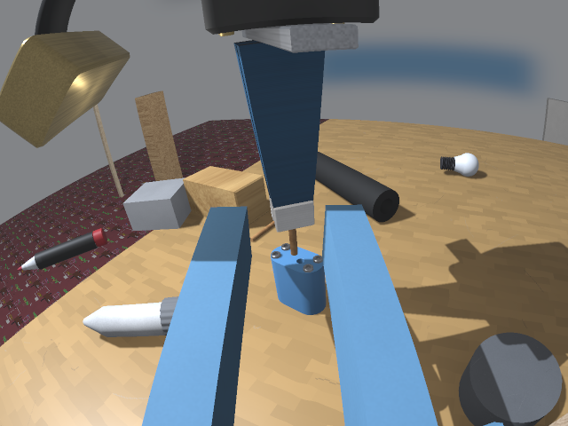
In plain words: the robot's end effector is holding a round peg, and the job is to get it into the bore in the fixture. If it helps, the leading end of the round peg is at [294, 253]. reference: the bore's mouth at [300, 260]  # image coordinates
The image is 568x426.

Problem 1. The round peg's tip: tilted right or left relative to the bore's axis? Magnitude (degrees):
Left, 1 deg

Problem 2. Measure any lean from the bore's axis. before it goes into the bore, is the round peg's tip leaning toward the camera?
no

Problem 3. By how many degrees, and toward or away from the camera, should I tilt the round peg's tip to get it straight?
7 degrees, toward the camera.

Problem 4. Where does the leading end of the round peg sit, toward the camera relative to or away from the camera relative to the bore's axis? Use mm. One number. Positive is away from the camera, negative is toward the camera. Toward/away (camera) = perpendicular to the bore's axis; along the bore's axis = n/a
-0.5

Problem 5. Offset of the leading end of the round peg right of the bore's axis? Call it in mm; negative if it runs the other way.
-3.0

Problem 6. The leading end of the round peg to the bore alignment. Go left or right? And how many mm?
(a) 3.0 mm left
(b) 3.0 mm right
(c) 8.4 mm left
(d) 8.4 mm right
b
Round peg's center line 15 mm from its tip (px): [292, 233]
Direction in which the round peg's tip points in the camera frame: [0.09, 0.81, 0.59]
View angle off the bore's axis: 52 deg
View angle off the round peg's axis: 46 deg
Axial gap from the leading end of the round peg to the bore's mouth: 6.4 mm
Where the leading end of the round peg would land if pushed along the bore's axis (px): [295, 262]
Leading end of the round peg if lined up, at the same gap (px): [299, 252]
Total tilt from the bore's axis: 7 deg
